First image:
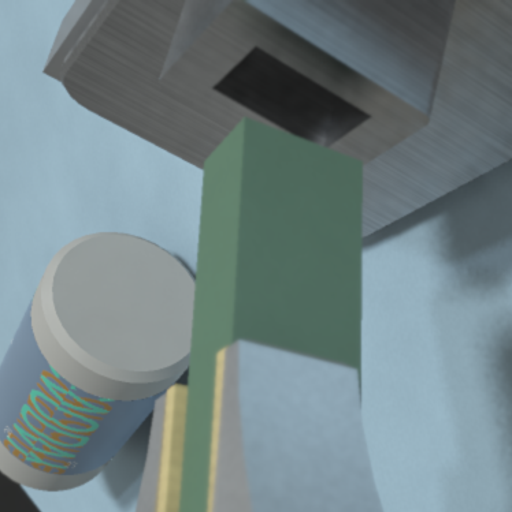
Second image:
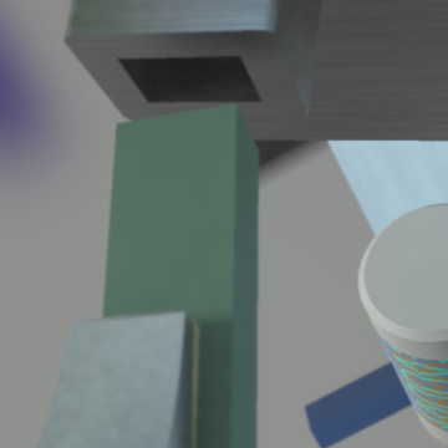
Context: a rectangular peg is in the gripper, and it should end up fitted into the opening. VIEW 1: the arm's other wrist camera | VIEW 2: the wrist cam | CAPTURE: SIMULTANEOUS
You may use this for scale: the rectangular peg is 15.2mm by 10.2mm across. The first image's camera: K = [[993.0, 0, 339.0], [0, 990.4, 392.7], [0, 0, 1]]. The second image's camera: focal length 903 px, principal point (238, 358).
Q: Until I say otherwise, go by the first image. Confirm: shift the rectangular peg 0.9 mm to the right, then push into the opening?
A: No. That move goes the wrong way. Swing the rectangular peg's back end 11° to the left and 3° away from the viewer, pivoting on its leading end. Shift the rectangular peg 0.9 mm to the left. Then guide it straight in.
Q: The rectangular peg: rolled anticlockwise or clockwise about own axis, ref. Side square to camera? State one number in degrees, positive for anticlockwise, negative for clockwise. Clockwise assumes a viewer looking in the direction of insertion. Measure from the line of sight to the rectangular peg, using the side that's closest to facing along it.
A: -28
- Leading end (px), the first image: (283, 161)
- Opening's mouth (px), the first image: (291, 102)
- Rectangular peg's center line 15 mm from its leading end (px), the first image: (278, 277)
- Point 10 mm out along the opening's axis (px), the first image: (271, 173)
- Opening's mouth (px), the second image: (191, 80)
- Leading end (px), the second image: (189, 137)
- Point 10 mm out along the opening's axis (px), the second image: (179, 153)
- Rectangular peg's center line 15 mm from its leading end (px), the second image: (185, 244)
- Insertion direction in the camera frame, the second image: [0.13, -0.97, 0.20]
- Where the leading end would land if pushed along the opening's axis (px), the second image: (198, 80)
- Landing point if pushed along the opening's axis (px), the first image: (298, 106)
